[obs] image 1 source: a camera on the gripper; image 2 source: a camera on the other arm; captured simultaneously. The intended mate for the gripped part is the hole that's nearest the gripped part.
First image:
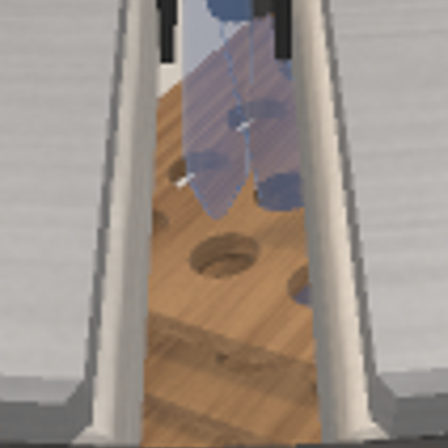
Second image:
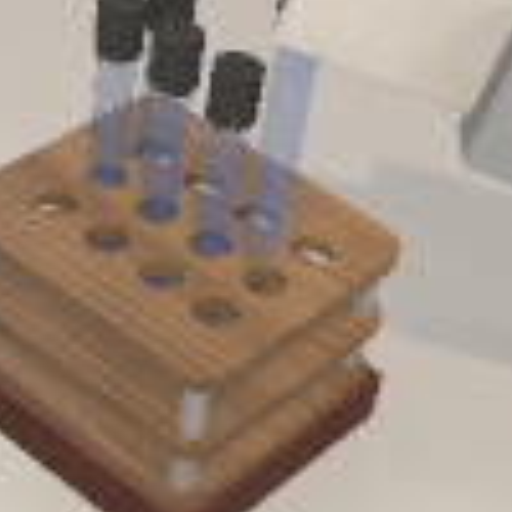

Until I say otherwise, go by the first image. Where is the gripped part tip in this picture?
(216, 215)

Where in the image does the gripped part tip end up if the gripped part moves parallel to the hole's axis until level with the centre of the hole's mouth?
(223, 244)

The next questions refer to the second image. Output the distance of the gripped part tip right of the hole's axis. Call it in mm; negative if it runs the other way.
-2

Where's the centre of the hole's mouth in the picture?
(265, 280)

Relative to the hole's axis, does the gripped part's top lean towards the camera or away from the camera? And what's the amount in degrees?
11° away

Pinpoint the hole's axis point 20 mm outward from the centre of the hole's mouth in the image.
(281, 201)

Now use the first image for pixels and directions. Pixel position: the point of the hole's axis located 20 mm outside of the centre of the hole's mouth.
(195, 137)

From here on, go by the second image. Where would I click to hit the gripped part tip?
(258, 259)

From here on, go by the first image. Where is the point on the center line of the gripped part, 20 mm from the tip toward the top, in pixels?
(217, 92)

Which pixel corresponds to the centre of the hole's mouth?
(224, 255)

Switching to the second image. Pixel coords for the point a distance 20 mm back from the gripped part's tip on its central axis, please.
(275, 168)

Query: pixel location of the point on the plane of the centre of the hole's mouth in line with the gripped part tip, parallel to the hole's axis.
(254, 279)

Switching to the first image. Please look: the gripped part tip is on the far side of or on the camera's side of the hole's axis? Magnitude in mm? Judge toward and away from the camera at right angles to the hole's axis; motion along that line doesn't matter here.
2 mm to the far side

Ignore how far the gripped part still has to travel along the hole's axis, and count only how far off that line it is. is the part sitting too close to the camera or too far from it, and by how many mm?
too far from the camera, 2 mm
